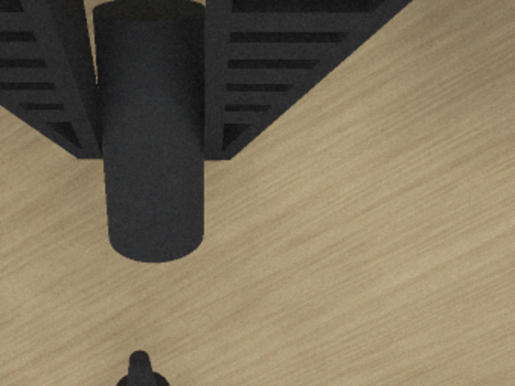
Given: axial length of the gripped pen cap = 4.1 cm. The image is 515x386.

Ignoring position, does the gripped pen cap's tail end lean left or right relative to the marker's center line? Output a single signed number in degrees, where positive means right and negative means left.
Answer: 1

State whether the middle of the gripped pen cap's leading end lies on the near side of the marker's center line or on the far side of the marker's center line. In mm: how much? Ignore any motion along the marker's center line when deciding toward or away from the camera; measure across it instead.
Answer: 0.5 mm to the far side

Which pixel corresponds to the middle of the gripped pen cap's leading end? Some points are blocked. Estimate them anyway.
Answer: (156, 235)

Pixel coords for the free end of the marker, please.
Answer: (139, 357)

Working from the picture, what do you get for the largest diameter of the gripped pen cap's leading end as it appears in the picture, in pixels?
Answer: 95

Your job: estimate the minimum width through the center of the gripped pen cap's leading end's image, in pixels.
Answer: 54

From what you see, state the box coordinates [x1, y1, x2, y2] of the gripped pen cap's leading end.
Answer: [108, 210, 203, 264]

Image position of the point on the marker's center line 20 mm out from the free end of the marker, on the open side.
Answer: (132, 278)

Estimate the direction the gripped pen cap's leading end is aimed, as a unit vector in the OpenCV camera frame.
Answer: [0.01, 0.91, 0.41]

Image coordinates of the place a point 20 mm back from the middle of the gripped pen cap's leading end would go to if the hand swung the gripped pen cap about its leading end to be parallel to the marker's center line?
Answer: (150, 136)

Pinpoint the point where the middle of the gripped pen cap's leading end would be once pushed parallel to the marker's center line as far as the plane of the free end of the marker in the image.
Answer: (163, 353)
